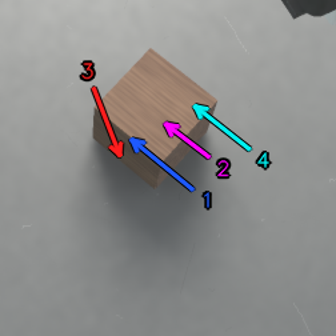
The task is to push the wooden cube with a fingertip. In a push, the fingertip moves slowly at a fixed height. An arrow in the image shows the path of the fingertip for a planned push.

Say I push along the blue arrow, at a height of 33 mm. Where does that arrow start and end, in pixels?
From [192, 189] to [132, 140]

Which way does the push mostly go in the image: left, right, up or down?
left

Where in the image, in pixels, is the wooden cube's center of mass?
[152, 119]

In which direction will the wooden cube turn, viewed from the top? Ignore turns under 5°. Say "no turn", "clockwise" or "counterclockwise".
clockwise
